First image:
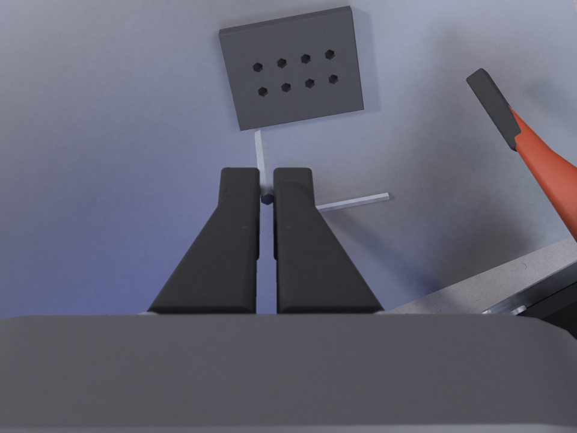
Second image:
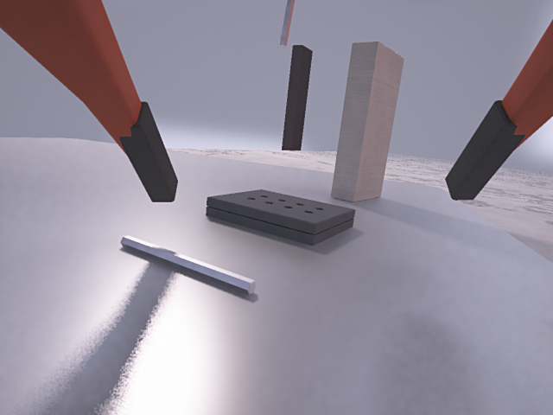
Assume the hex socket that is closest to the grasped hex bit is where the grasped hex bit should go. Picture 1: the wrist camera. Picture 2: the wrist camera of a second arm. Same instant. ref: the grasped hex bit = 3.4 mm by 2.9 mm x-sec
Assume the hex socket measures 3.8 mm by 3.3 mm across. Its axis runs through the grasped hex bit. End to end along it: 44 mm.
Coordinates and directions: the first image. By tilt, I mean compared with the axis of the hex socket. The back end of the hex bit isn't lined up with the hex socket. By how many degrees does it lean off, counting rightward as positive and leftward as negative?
+2.7°
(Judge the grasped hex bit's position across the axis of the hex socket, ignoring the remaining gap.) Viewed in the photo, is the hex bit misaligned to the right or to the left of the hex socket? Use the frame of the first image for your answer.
Right
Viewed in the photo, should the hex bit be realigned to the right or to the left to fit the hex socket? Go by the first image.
Left
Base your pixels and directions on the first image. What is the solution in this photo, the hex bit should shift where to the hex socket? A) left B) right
A
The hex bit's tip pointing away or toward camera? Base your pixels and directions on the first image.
away
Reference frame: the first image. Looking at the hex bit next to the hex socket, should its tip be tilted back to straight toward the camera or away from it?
Its tip should be tilted back toward the camera.
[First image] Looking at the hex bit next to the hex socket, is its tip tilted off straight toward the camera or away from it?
Its tip is tilted off away from the camera.
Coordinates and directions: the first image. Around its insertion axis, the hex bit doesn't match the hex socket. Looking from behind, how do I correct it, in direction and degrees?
Counter-clockwise by 10.9°
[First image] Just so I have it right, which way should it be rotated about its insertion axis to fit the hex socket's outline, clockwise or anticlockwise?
Anticlockwise
